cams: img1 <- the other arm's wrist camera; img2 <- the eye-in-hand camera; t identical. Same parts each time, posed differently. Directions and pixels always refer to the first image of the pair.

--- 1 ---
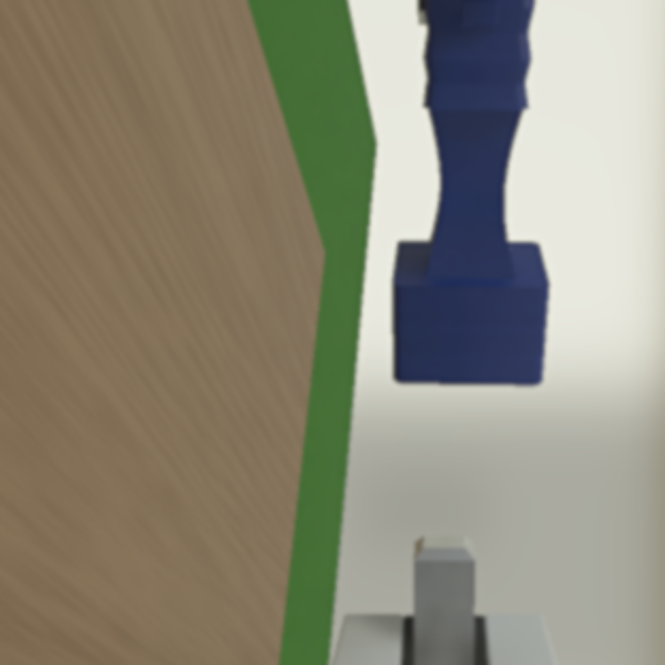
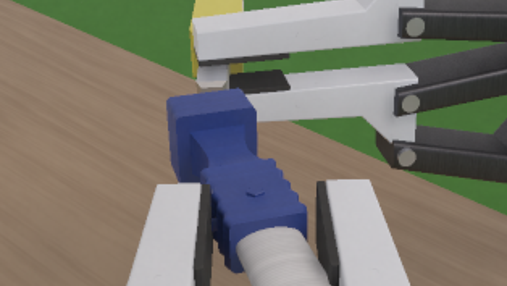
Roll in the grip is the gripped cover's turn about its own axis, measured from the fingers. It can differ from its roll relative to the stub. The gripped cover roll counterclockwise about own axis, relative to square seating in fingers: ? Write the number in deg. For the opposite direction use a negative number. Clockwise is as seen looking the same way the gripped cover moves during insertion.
0

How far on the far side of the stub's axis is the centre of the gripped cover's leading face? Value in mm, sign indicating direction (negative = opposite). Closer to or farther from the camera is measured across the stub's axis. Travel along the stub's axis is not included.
0.2
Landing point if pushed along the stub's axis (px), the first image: [464, 541]

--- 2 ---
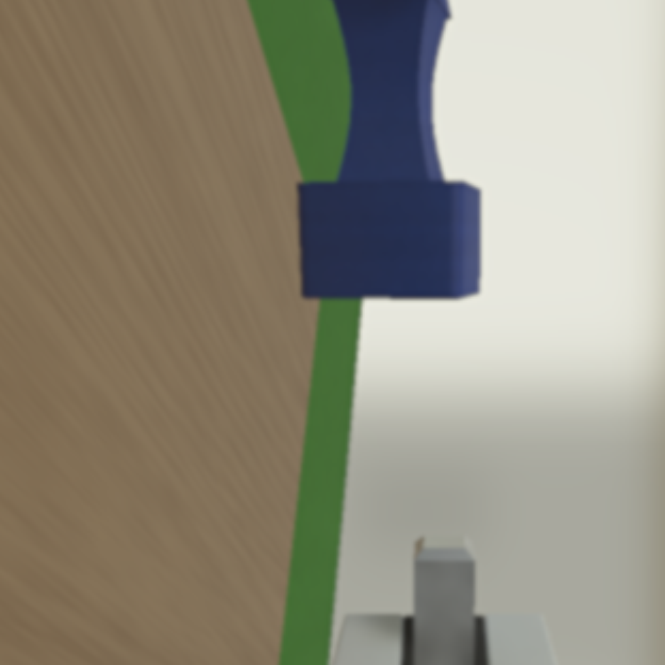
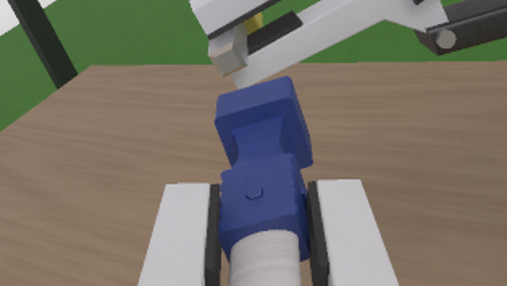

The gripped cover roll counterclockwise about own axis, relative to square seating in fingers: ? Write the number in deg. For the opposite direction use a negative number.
17

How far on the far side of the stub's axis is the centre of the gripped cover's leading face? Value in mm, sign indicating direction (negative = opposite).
-6.1
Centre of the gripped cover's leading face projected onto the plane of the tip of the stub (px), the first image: [398, 559]

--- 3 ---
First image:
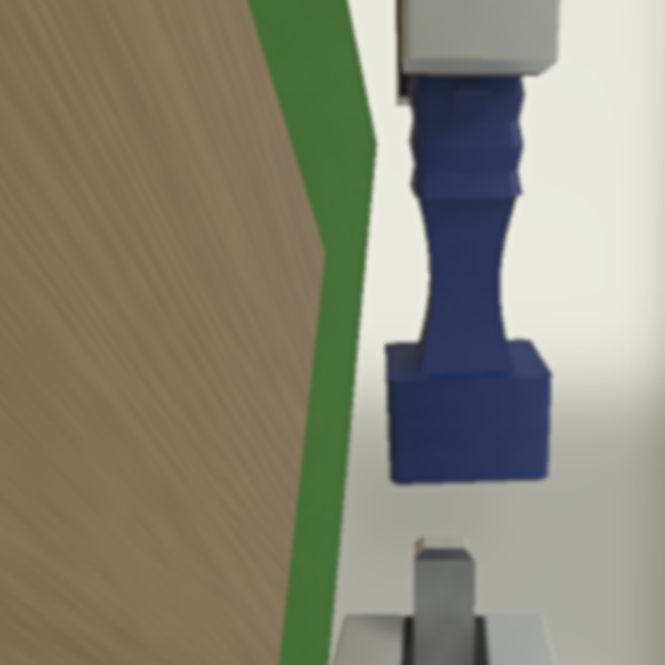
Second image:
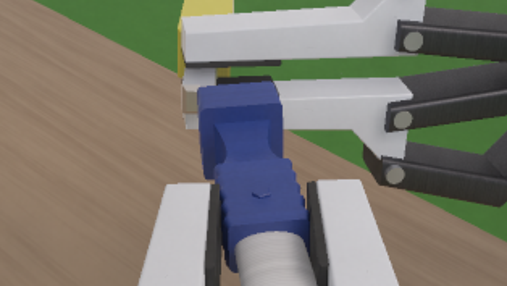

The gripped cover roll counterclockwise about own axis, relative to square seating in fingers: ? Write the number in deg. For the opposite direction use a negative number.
0

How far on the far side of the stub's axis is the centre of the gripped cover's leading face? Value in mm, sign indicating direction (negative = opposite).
-8.2
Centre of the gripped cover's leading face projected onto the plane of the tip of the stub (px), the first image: [462, 565]

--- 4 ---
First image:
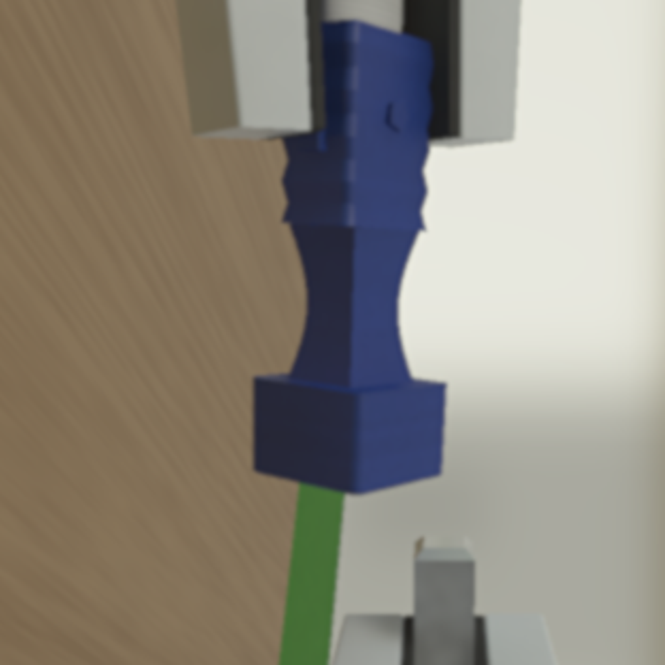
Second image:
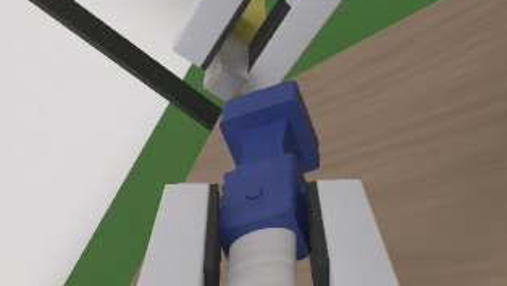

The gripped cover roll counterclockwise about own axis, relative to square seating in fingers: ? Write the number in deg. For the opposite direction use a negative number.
19

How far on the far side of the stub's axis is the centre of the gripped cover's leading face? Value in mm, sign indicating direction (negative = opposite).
-1.0
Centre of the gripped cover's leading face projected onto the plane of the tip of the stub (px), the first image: [350, 545]
